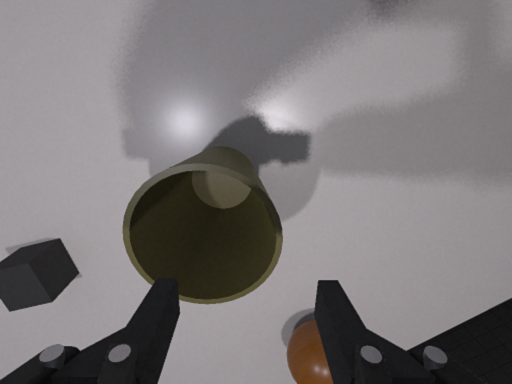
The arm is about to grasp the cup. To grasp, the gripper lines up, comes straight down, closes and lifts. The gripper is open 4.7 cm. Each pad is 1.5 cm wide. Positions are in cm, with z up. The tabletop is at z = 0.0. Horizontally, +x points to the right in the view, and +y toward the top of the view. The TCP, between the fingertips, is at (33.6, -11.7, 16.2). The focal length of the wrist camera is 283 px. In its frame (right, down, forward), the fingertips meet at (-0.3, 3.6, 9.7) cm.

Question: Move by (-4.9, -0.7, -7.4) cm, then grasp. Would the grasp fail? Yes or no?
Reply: No

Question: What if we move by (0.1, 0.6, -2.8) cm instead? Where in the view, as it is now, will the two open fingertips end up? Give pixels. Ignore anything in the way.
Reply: (195, 239) and (304, 240)

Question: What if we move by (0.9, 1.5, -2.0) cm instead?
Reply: (210, 230) and (330, 232)
